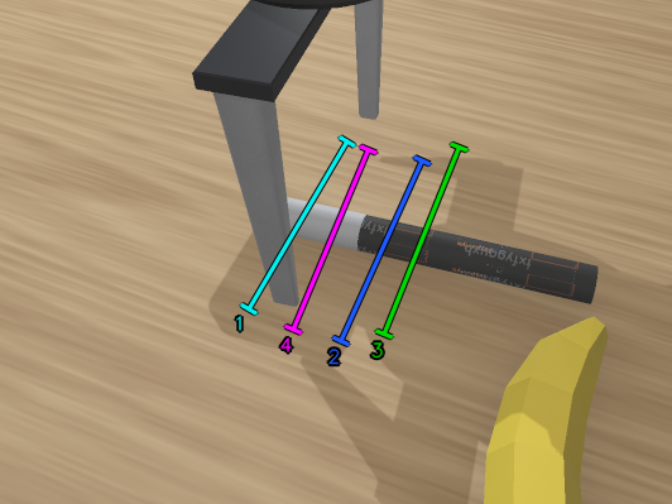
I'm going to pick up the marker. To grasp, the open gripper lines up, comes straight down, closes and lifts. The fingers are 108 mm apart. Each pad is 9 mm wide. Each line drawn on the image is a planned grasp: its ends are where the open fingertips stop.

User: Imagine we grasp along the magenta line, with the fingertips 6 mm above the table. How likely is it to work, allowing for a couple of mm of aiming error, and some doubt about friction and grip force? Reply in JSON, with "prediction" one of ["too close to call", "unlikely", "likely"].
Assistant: {"prediction": "likely"}
